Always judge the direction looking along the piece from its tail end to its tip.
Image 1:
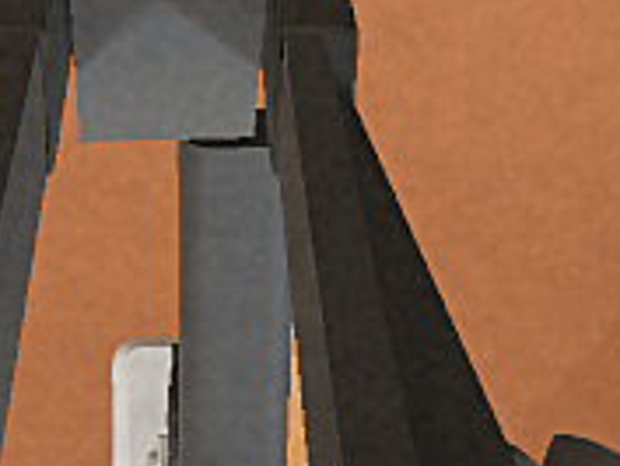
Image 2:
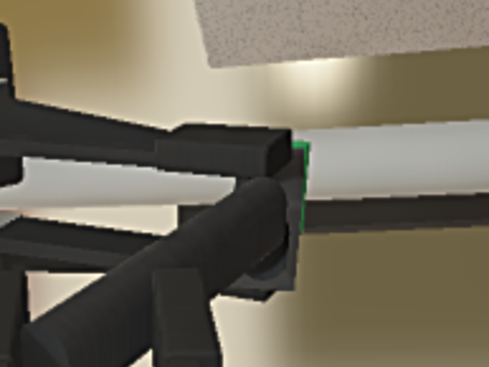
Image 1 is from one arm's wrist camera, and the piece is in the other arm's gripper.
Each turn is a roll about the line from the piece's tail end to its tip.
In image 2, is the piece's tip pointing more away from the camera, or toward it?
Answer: away
